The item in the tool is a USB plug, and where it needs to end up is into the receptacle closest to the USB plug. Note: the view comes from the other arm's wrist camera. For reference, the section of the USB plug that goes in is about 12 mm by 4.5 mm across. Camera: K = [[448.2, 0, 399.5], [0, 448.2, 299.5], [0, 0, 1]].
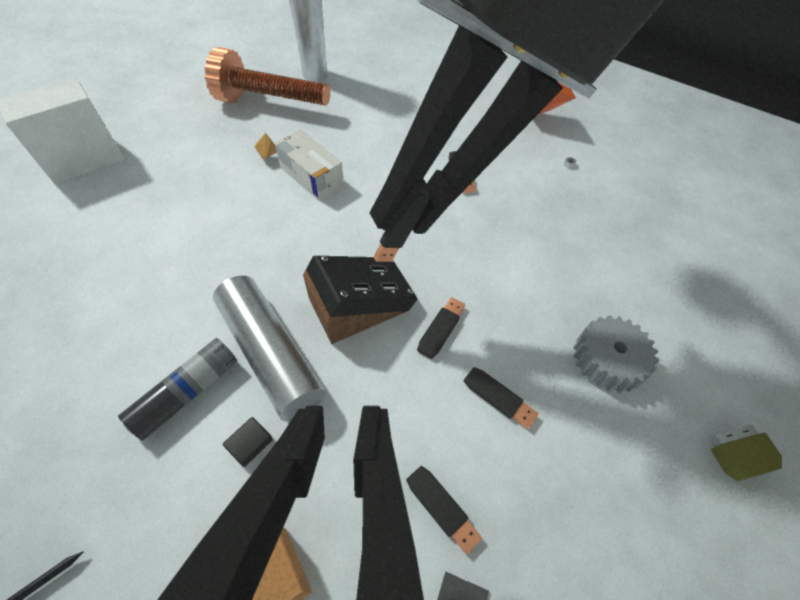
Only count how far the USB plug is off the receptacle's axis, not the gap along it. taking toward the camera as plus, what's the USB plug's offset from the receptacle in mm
+5.7 mm

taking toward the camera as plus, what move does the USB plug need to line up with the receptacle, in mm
-5.7 mm

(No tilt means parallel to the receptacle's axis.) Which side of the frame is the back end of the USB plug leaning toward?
Left
